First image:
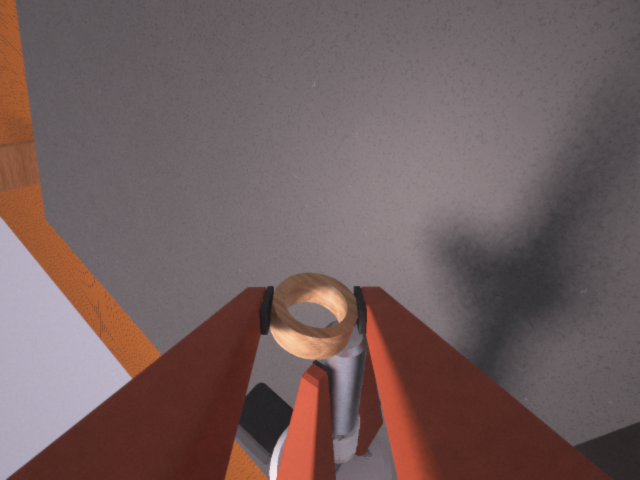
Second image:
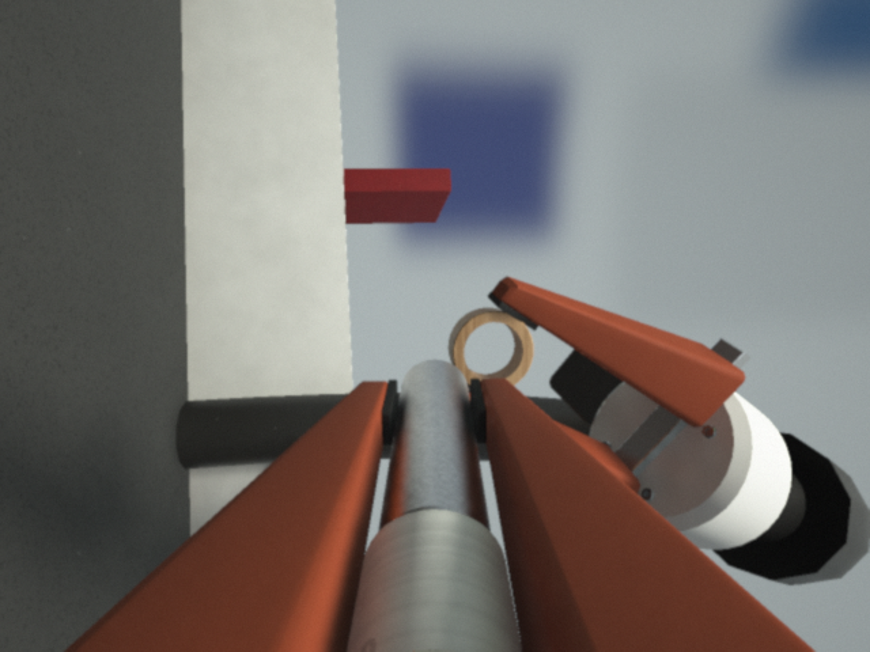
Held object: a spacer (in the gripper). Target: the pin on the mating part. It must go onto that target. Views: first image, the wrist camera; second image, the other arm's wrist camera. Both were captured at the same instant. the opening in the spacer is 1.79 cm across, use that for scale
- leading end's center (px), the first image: (310, 324)
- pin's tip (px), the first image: (345, 334)
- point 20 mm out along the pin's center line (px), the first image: (347, 296)
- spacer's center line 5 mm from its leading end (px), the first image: (313, 313)
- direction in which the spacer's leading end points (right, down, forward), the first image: [-0.19, 0.78, 0.60]
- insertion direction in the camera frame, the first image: [0.00, 0.79, 0.62]
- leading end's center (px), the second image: (493, 352)
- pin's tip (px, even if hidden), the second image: (434, 387)
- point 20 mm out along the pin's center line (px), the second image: (434, 360)
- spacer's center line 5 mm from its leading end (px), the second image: (490, 349)
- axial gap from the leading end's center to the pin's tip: 21.6 mm
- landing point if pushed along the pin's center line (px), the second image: (503, 380)
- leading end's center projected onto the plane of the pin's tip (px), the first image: (311, 366)
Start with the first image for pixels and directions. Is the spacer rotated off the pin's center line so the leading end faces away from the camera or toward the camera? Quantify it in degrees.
1° toward
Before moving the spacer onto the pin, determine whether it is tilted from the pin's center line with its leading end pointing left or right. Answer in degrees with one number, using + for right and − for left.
-11
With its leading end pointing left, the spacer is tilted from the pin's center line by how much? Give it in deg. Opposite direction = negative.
11
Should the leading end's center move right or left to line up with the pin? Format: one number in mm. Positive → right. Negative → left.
11.4
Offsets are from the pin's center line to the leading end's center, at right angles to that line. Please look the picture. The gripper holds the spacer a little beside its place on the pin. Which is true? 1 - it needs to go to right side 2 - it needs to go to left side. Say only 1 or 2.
1
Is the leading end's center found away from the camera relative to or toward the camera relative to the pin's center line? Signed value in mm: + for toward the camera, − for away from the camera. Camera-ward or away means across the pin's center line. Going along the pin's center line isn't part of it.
13.6
